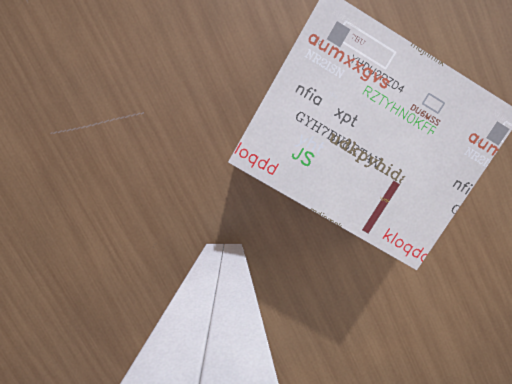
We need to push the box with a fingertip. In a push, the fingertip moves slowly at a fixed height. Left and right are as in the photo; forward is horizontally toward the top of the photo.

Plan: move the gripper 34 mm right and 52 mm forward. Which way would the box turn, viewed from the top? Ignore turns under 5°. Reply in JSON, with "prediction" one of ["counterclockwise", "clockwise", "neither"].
{"prediction": "clockwise"}

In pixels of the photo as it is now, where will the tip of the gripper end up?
(314, 115)

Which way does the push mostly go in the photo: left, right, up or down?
up

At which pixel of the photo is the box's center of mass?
(353, 138)
